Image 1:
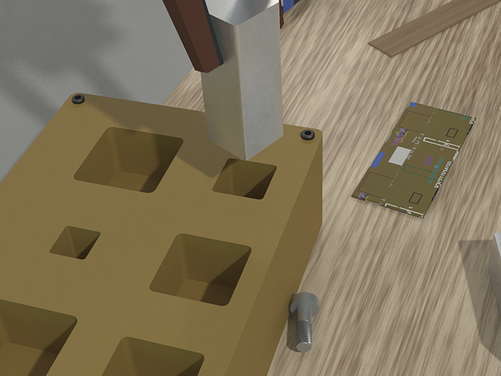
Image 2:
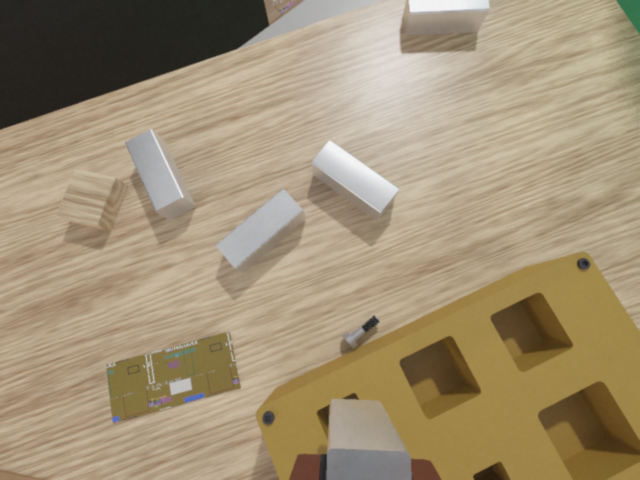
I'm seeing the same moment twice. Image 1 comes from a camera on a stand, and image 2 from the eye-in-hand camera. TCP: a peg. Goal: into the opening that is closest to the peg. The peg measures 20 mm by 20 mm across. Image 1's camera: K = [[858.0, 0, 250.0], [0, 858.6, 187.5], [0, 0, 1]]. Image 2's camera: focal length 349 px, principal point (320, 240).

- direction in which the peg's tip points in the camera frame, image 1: [0.05, 0.74, 0.67]
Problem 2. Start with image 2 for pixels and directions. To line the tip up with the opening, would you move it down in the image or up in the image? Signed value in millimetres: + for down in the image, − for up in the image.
5
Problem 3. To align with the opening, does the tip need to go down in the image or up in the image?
down
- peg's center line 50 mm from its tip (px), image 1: (236, 12)
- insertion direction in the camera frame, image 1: [0.05, 0.74, 0.67]
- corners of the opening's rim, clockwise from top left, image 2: (315, 411), (355, 391), (375, 436), (334, 456)
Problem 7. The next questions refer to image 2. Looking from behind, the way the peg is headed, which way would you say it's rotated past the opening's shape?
Clockwise.
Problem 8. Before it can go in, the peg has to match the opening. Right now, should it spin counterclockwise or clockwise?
counterclockwise
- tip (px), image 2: (355, 427)
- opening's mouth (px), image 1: (244, 178)
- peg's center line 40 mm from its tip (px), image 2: (364, 472)
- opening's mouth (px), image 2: (345, 423)
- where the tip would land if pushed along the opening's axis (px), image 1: (249, 188)
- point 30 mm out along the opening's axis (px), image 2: (347, 447)
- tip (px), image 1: (245, 136)
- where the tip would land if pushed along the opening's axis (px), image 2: (352, 410)
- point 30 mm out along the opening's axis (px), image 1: (240, 115)
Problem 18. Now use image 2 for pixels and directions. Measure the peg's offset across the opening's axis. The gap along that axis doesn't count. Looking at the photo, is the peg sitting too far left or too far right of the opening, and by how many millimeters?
Too far right, 3 mm
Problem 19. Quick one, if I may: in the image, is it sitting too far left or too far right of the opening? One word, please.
right
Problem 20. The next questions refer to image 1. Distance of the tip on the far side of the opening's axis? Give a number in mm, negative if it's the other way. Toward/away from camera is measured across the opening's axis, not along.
-6
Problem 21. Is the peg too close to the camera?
Yes.
